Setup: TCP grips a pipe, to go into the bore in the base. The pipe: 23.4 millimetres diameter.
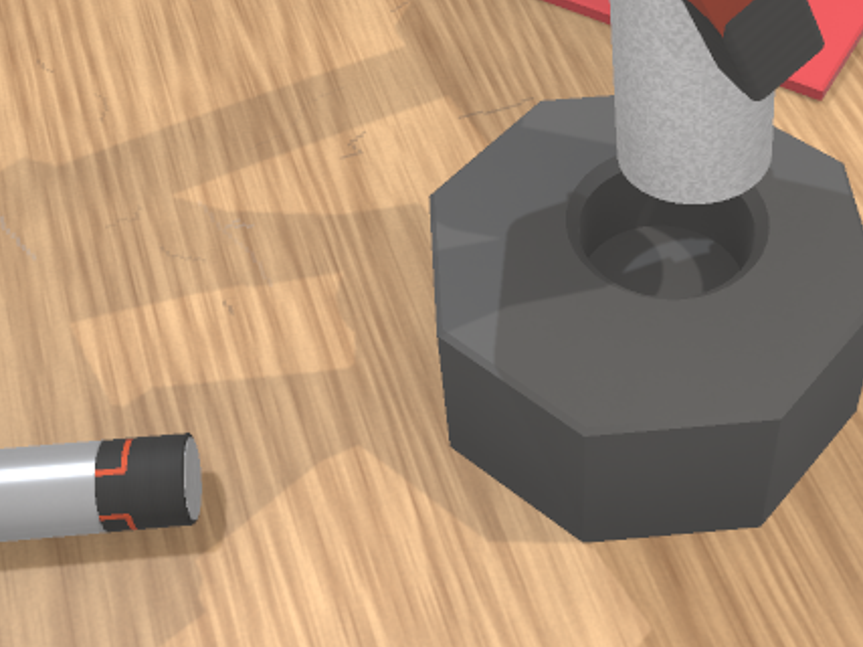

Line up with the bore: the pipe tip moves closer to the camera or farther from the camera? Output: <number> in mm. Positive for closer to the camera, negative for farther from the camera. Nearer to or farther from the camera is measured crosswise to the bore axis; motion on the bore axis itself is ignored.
2.5
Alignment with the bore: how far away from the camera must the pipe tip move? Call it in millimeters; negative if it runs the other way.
-2.5
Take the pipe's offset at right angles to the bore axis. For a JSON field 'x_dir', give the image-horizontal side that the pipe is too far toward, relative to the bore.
right
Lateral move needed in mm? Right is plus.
-3.3 mm
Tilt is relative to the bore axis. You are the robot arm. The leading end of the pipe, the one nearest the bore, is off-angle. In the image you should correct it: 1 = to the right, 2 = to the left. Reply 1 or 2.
2
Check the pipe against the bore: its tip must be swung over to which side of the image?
Left
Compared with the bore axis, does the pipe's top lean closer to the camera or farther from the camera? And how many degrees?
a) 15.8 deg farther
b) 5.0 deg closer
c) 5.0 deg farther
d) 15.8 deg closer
c
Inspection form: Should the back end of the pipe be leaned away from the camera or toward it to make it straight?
The back end should be leaned 5.0° toward the camera.
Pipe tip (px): (694, 151)
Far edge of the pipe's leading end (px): (698, 103)
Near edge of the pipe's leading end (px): (689, 204)
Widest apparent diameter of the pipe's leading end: 154 px
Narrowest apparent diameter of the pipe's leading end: 100 px
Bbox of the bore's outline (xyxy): [578, 155, 756, 289]
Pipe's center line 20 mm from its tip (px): (694, 45)
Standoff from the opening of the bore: 13.2 mm
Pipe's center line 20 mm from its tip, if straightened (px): (702, 53)
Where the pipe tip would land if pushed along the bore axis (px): (689, 209)
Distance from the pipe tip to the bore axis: 4.2 mm
